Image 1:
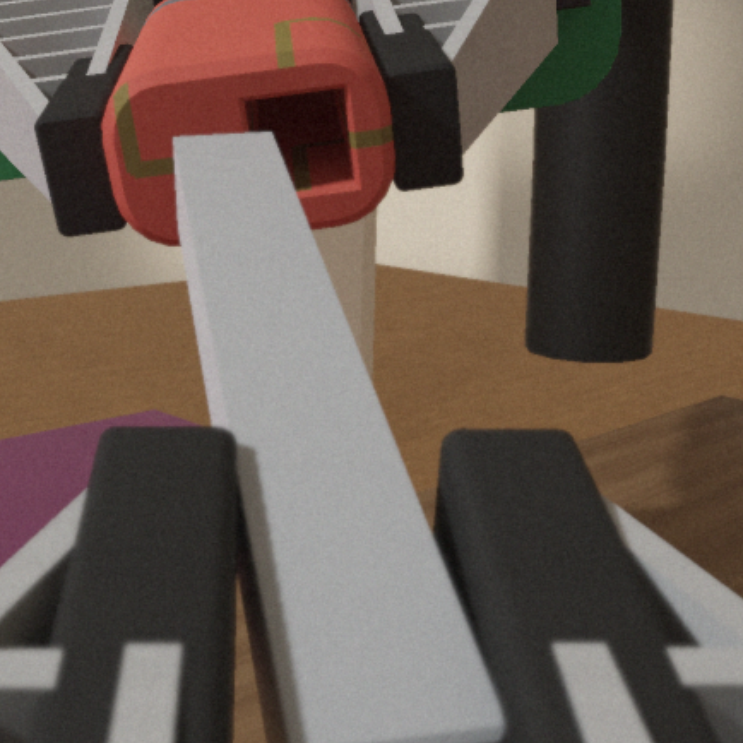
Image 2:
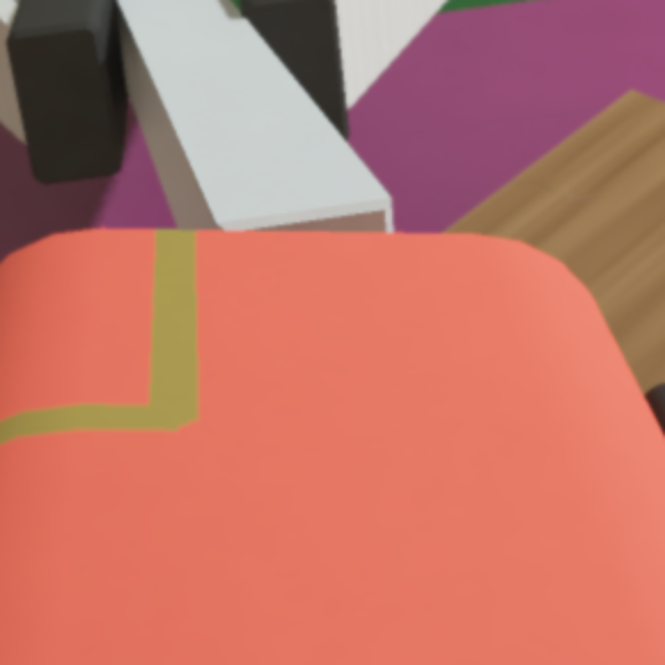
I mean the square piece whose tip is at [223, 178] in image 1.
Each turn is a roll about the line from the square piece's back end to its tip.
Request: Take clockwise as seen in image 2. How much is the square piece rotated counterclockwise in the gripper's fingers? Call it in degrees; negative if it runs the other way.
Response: -1.8
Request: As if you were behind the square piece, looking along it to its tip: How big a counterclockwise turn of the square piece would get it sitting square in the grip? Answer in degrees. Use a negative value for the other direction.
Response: -1.8
